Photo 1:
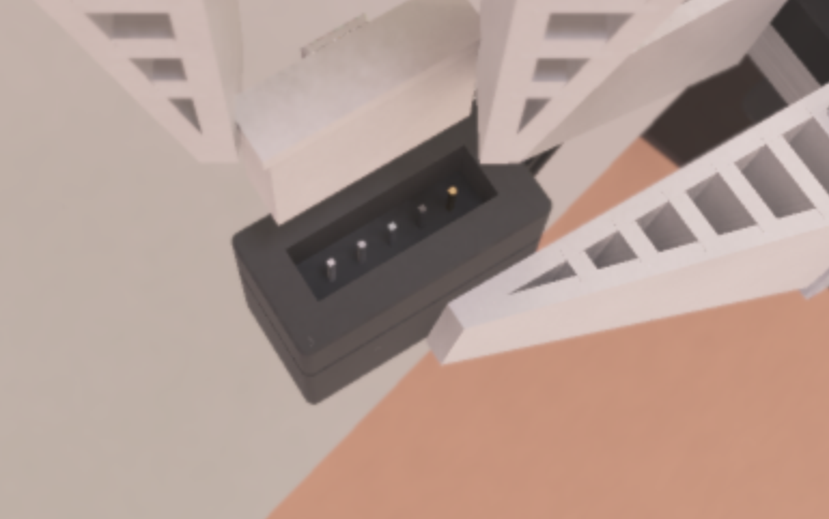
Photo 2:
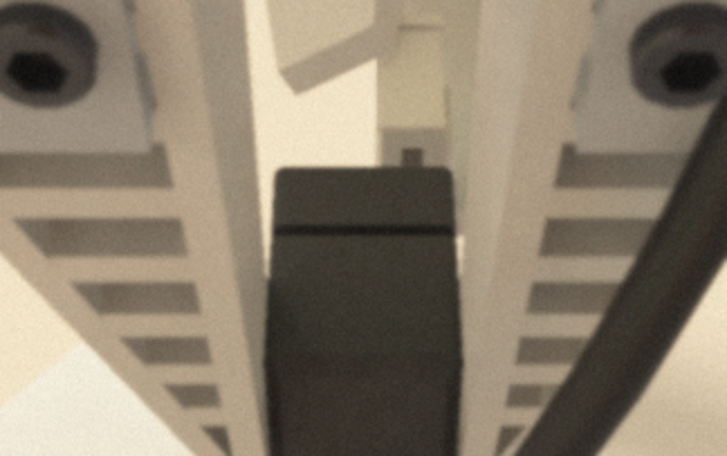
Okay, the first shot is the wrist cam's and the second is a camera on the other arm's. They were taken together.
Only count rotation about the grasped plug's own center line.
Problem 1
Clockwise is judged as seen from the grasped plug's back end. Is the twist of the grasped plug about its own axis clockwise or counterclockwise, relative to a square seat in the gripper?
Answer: Counterclockwise

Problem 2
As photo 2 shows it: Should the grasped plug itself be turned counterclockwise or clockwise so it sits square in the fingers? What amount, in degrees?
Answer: 32° counterclockwise

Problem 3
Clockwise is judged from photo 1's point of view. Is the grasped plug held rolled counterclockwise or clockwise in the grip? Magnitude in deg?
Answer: 32° counterclockwise
